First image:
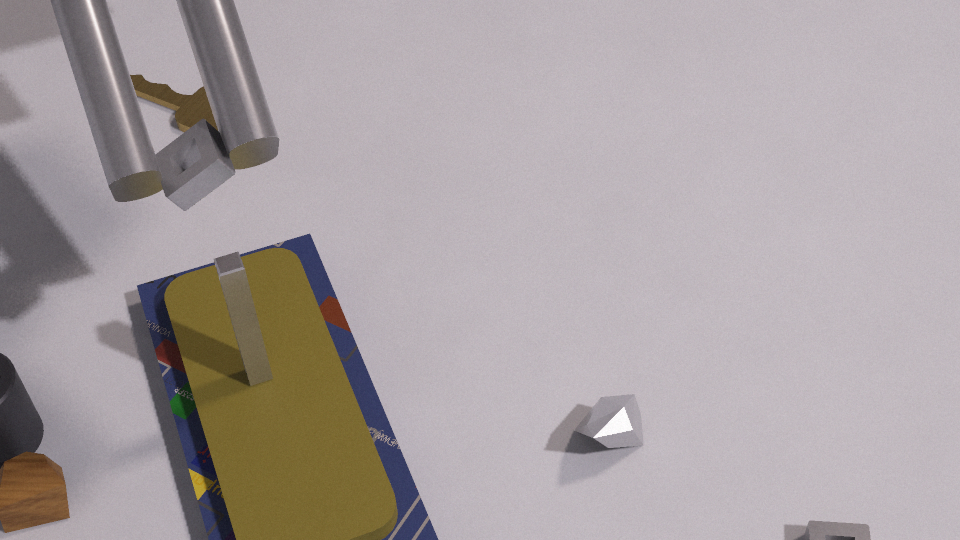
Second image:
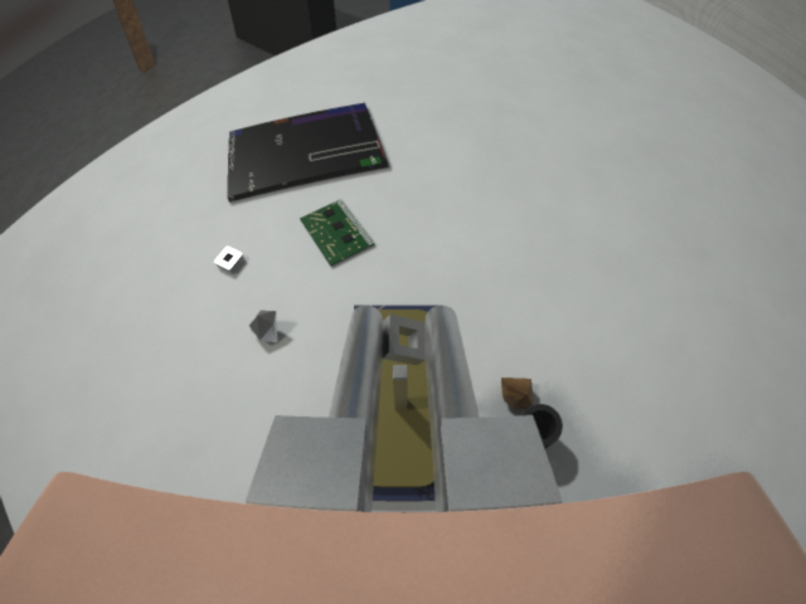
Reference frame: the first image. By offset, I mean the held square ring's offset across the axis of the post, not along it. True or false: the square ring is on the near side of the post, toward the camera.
False

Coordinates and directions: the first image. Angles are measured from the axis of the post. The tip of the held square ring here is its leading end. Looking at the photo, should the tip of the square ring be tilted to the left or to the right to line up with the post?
To the left.
